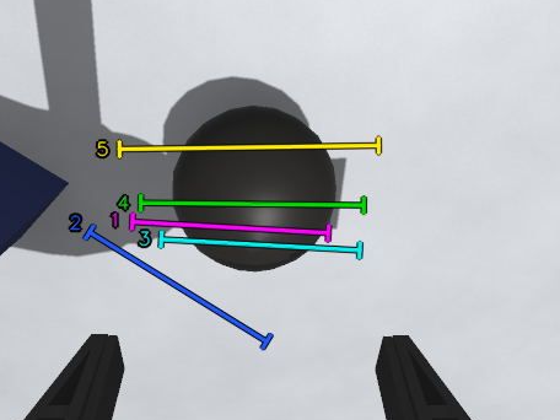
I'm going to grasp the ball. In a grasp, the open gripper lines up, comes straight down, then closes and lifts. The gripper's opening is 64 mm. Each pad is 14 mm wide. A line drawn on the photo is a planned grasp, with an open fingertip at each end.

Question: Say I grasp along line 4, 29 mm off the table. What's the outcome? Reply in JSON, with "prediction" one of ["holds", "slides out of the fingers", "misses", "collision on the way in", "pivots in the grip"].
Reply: {"prediction": "holds"}
